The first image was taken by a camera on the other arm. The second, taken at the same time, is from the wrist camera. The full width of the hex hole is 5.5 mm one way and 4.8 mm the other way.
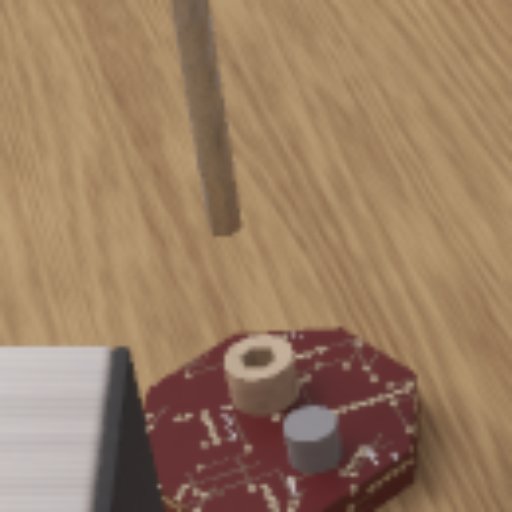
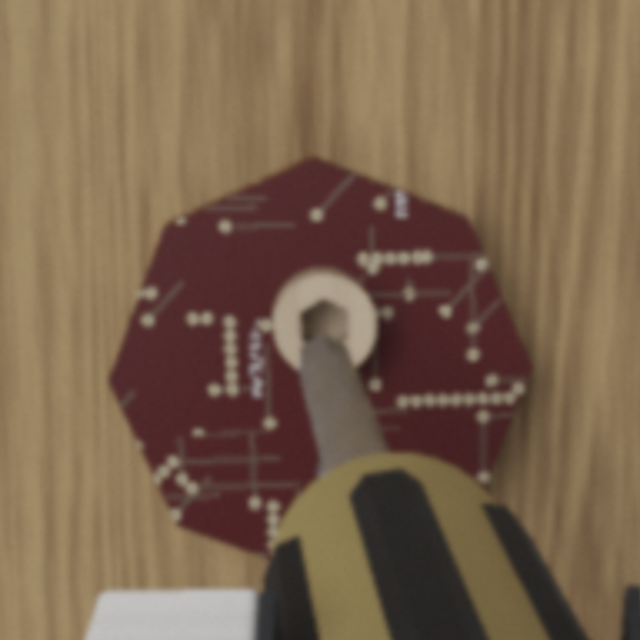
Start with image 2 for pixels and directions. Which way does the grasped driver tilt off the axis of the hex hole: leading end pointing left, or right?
Left
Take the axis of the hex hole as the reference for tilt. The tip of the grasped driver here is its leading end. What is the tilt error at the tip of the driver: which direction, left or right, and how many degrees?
Left, 1.8°
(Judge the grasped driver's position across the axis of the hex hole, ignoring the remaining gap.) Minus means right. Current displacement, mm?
0.9 mm
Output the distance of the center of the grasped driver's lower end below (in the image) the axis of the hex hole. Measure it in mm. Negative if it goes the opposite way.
-0.1
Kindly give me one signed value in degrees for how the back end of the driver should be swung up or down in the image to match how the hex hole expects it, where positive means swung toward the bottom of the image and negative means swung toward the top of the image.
-2.7°
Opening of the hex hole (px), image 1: [258, 357]
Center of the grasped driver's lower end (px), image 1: [225, 228]
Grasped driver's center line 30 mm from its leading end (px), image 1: [196, 45]
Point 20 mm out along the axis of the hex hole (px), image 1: [235, 246]
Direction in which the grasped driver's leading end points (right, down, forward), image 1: [0.07, 0.77, 0.64]
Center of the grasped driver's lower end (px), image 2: [323, 359]
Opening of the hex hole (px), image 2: [324, 326]
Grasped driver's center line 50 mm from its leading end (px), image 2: [370, 502]
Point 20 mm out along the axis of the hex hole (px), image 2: [331, 355]
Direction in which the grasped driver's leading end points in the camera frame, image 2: [-0.09, -0.28, 0.96]
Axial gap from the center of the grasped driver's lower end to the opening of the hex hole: 23.4 mm
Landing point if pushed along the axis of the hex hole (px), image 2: [316, 324]
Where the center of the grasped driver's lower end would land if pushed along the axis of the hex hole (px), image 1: [252, 358]
